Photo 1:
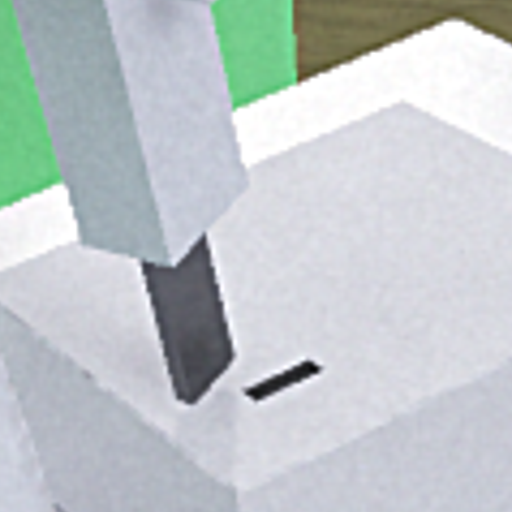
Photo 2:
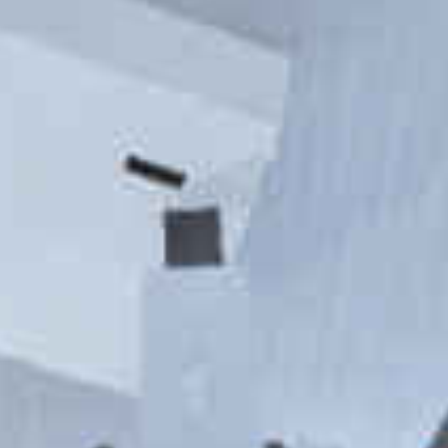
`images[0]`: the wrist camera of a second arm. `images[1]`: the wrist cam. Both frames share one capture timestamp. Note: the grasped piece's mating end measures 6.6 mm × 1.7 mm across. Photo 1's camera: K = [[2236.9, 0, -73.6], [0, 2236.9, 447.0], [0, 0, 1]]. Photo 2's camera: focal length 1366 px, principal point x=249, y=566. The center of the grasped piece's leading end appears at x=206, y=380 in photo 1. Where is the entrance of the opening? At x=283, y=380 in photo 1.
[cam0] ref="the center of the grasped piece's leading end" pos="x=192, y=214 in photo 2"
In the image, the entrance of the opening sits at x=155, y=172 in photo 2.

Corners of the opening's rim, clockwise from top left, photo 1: x=240, y=391, x=309, y=358, x=325, y=369, x=256, y=402
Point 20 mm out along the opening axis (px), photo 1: x=269, y=172
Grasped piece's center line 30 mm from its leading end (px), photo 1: x=130, y=79
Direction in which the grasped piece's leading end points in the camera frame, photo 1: [0.27, 0.74, 0.61]
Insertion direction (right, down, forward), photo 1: [0.15, 0.80, 0.58]
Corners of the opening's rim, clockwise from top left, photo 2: x=128, y=153, x=187, y=174, x=181, y=190, x=122, y=170
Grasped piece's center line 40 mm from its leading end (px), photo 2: x=201, y=441
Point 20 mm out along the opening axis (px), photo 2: x=130, y=264
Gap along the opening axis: 0.9 mm
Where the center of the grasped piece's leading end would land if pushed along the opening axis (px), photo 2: x=193, y=210
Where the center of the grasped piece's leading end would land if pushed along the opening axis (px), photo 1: x=207, y=390
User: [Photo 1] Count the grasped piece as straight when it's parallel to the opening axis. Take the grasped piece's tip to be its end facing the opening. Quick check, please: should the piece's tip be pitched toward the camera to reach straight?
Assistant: Yes
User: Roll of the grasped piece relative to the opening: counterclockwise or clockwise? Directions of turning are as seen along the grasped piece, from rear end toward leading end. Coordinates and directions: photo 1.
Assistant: Counterclockwise
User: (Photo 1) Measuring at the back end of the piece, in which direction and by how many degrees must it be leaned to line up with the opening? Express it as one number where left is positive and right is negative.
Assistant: -6.9°
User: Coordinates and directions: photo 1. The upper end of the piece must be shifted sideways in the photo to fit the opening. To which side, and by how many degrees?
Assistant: Right, 6.9°
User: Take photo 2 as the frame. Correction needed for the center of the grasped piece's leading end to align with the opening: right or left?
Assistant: Left
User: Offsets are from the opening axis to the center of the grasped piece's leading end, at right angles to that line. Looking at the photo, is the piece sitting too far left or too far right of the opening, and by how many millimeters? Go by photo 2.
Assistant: Too far right, 5.3 mm
